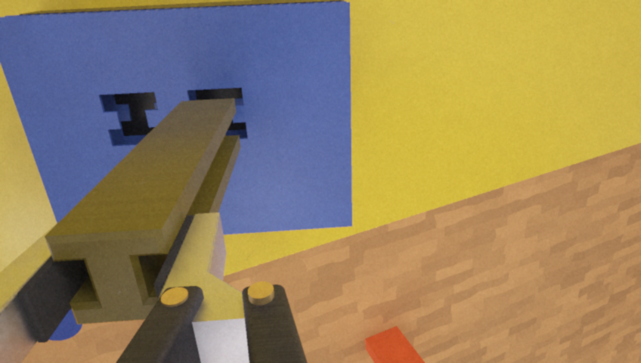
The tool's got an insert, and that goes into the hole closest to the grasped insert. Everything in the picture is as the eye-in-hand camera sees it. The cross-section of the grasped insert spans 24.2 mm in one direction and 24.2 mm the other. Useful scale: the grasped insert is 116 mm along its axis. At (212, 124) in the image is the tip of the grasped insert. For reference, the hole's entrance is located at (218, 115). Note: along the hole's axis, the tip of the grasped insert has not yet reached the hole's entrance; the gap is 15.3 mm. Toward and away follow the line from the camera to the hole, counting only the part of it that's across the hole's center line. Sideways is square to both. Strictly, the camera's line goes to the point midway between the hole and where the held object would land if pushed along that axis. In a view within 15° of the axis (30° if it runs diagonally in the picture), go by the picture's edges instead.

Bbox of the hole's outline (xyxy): [188, 87, 247, 141]
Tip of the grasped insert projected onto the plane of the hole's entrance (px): (217, 115)
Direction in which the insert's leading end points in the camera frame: [-0.06, -0.41, 0.91]
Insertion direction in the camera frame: [-0.06, -0.41, 0.91]
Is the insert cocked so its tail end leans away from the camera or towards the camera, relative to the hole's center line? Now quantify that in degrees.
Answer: 0°
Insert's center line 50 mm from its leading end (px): (187, 165)
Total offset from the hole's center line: 0.2 mm
